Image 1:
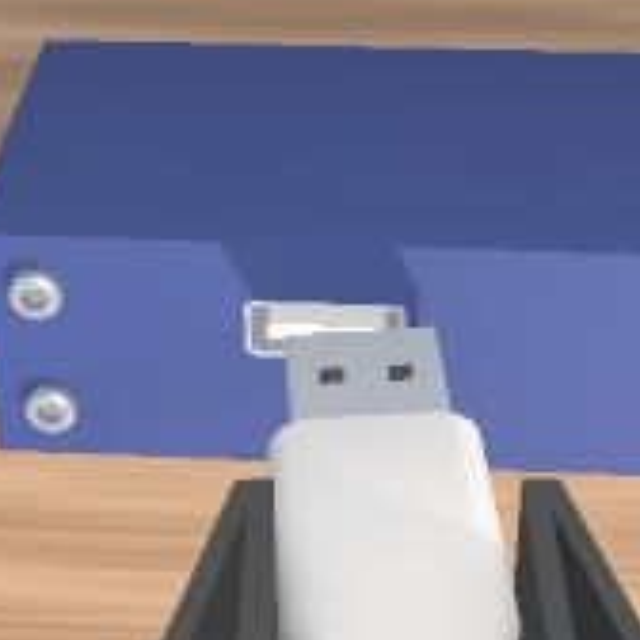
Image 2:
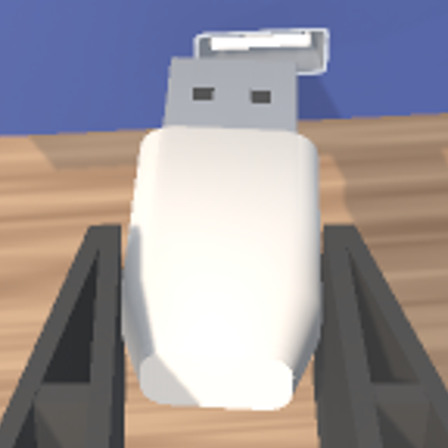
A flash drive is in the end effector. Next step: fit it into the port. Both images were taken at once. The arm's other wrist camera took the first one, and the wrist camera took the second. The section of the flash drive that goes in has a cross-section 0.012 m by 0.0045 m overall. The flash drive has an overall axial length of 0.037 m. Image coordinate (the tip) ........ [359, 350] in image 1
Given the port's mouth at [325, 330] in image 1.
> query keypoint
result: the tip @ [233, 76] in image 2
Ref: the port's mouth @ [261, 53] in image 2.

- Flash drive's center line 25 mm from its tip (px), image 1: [391, 582]
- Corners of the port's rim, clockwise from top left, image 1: [249, 305], [400, 310], [400, 356], [251, 351]
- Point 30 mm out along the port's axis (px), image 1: [292, 609]
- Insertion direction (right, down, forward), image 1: [0.08, -0.56, 0.83]
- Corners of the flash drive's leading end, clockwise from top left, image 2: [171, 55], [297, 60], [295, 97], [171, 92]
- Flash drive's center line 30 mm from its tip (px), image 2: [220, 313]
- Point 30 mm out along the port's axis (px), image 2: [307, 279]
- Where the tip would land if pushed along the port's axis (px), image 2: [230, 58]
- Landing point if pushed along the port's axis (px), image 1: [361, 328]
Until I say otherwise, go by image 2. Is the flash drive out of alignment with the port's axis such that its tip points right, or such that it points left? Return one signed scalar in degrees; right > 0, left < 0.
8
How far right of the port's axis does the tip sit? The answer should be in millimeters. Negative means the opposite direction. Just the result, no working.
-3.0
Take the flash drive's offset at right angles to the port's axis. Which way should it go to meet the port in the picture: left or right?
Right
